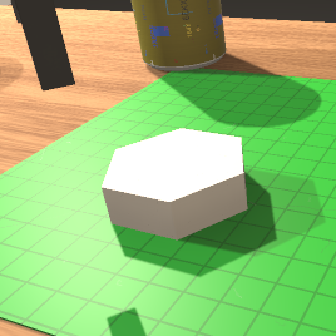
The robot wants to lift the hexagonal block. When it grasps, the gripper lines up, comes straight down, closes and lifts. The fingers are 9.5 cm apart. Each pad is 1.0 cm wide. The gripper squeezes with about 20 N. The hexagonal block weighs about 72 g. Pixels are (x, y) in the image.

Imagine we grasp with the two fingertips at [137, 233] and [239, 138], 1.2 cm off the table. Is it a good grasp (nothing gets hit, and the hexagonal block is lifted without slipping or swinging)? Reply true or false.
true
